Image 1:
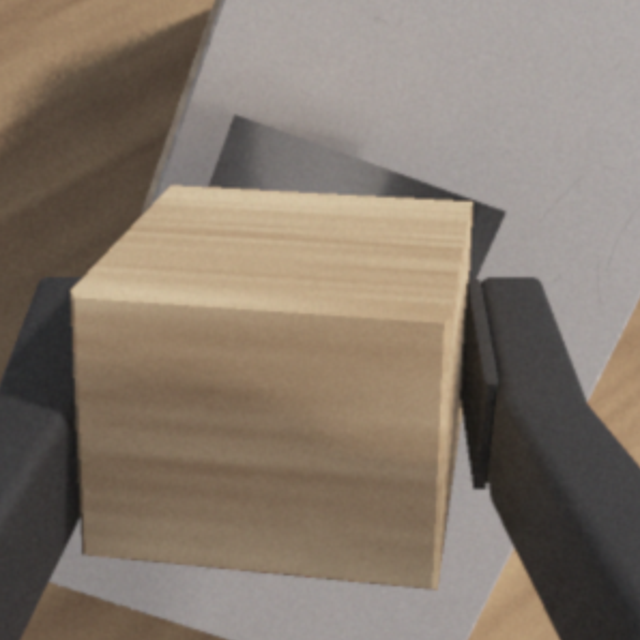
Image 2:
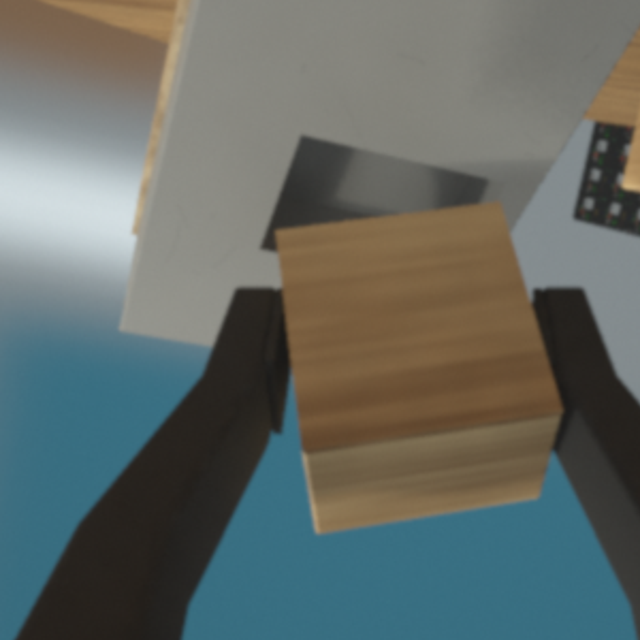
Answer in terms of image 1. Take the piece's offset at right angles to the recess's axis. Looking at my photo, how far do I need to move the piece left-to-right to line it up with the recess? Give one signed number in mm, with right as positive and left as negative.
+1.5 mm
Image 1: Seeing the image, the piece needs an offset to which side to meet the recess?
The right
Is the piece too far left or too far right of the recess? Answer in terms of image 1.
left
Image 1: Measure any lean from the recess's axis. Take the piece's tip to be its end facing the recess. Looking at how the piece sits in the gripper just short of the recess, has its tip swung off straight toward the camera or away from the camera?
Its tip has swung 4.0° away from the camera.
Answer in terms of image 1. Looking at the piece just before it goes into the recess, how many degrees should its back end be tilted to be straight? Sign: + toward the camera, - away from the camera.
-4.0°
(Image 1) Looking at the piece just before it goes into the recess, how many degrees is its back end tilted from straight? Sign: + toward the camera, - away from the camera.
+4.0°
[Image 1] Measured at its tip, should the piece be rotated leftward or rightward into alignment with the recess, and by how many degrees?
Leftward, 7.5°
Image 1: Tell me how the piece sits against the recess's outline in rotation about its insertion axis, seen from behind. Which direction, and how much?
Counterclockwise, 19.8 degrees
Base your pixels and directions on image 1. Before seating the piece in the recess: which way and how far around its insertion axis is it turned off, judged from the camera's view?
counterclockwise 19.8°
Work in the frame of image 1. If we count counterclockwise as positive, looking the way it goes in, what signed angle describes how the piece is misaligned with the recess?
19.8°
